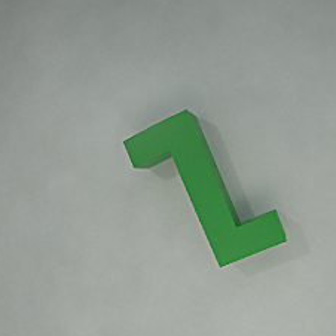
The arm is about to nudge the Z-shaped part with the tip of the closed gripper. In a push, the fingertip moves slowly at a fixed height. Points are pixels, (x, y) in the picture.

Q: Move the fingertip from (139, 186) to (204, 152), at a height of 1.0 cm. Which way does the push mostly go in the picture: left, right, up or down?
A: right

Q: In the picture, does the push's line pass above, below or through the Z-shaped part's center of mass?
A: Above it

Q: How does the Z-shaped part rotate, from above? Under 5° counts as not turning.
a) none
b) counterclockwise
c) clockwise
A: c
